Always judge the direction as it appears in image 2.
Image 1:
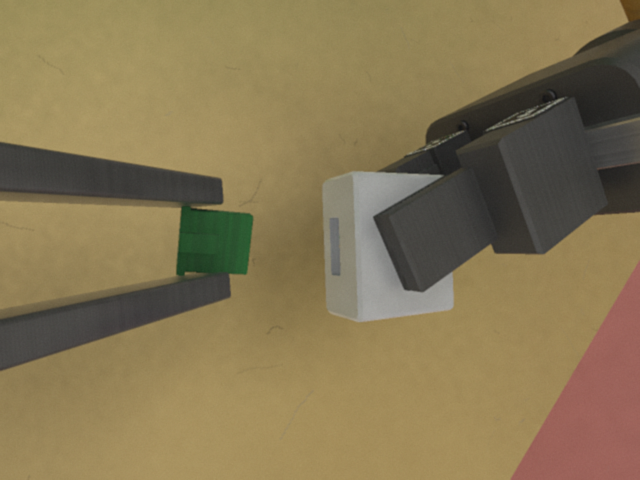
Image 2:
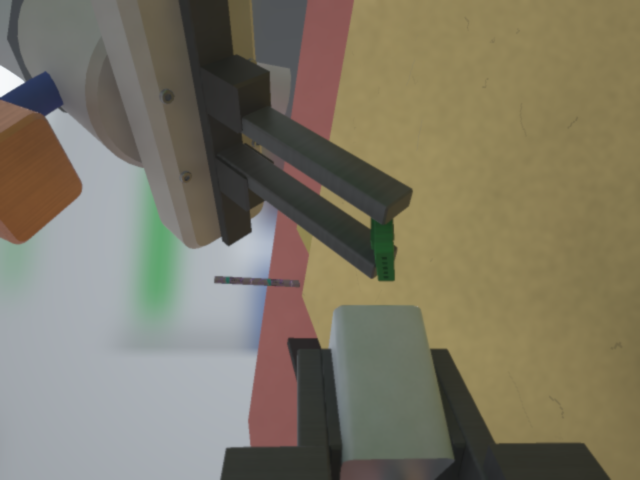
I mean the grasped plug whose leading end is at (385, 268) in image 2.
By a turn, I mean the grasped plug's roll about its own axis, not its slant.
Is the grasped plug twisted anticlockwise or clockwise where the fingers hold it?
anticlockwise
